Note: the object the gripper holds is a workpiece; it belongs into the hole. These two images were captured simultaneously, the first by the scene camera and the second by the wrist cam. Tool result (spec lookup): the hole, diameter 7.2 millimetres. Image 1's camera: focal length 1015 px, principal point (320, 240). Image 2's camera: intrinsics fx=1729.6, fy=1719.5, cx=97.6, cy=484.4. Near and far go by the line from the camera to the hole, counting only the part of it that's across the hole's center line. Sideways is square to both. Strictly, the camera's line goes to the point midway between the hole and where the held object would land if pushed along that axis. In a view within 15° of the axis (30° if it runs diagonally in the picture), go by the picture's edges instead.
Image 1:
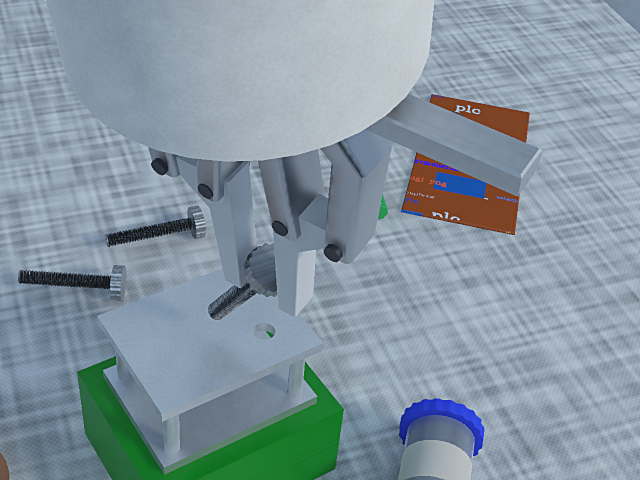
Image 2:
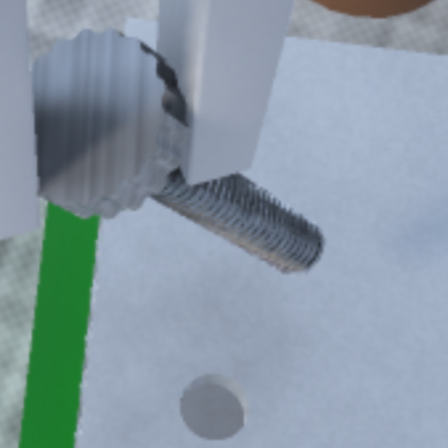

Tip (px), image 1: (216, 311)
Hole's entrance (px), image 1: (264, 331)
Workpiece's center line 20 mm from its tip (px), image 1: (241, 291)
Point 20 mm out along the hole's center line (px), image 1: (266, 286)
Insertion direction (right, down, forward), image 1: [-0.08, 0.74, 0.67]
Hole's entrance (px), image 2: (214, 407)
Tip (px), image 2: (297, 247)
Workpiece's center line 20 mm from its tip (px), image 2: (208, 192)
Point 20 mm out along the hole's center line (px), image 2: (240, 350)
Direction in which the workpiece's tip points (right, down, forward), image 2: [0.50, 0.13, 0.86]
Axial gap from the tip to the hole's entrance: 11.1 mm
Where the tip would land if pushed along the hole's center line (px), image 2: (280, 284)
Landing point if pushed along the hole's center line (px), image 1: (216, 335)
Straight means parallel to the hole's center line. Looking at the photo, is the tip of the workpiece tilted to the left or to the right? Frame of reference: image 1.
To the left.
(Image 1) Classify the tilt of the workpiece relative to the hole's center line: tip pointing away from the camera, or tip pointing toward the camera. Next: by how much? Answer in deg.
25 deg away
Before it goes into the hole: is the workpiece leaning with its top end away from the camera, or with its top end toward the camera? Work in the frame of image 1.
toward
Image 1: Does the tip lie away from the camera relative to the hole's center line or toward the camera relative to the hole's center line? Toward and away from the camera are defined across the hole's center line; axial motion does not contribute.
Toward
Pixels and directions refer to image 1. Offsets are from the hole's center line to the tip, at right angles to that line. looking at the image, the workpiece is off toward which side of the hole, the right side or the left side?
the left side
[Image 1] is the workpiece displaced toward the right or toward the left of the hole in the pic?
toward the left
